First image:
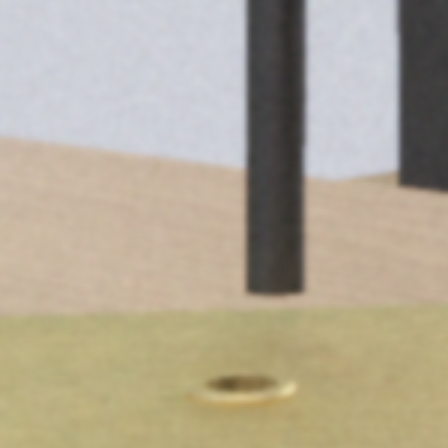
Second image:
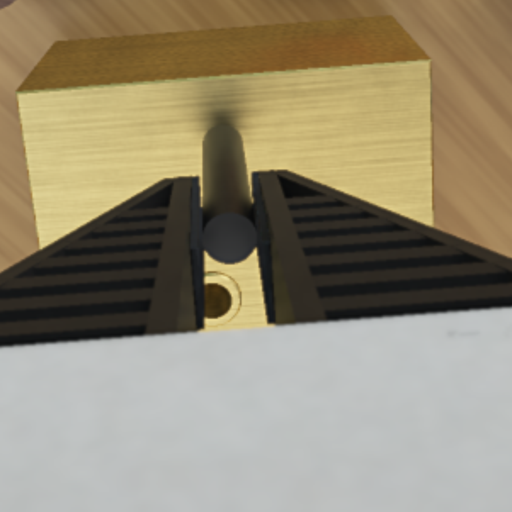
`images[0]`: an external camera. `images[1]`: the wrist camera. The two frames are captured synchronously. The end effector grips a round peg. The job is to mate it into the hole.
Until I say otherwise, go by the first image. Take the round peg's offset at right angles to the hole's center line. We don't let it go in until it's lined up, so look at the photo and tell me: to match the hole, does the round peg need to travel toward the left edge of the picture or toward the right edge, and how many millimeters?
Toward the left edge, 4 mm
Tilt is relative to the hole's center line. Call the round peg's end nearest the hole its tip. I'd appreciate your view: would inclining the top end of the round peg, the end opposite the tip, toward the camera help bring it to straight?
Yes
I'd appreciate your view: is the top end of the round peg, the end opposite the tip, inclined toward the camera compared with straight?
No
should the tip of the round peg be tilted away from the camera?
yes
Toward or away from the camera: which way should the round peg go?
Toward the camera
